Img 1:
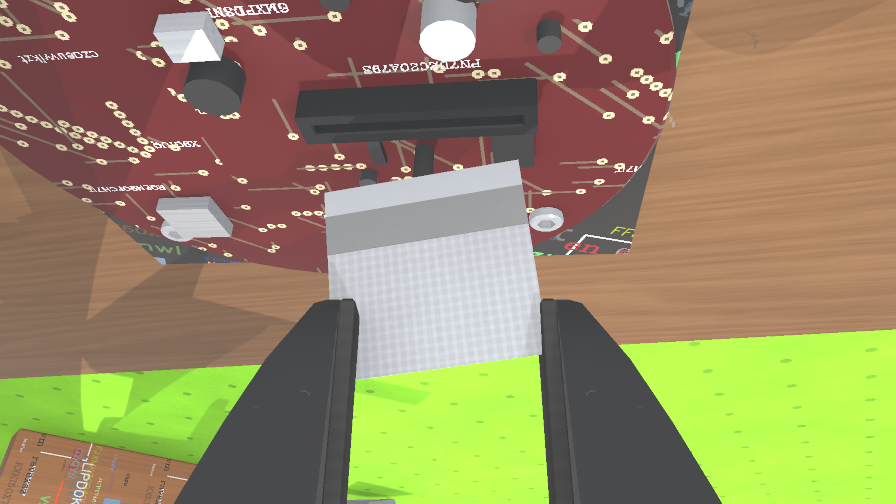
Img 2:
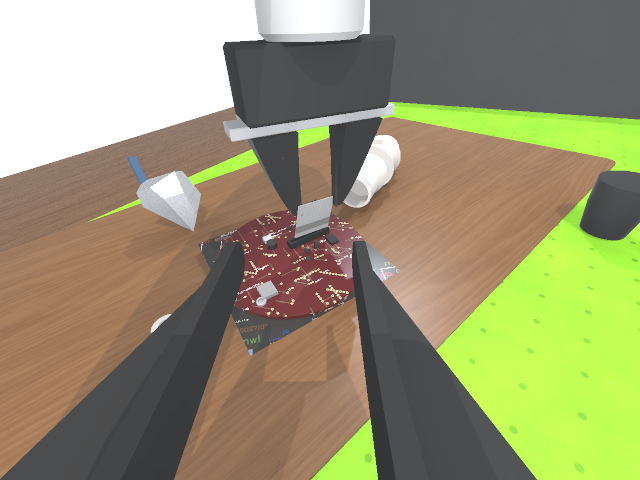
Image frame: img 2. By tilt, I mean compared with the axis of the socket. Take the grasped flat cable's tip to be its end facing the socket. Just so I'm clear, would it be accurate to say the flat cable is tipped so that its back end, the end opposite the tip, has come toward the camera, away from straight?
Yes
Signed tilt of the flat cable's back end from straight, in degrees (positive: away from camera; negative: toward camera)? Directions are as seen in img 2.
-3°
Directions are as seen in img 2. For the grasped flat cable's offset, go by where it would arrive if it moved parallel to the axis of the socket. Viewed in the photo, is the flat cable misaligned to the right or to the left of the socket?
Right
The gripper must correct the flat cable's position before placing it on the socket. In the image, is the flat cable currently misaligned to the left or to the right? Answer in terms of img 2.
To the right
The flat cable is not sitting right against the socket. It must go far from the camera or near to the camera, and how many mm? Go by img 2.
Far from the camera, by 4.6 mm.
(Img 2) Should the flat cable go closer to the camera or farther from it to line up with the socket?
Farther
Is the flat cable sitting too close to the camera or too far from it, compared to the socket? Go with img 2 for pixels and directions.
Too close
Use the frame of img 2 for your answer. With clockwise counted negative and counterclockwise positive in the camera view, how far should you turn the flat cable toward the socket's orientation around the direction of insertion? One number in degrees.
-3°
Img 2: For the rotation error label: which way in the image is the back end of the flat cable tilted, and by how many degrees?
Right, 10°
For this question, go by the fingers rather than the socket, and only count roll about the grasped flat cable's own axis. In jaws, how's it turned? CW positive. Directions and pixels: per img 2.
-9°
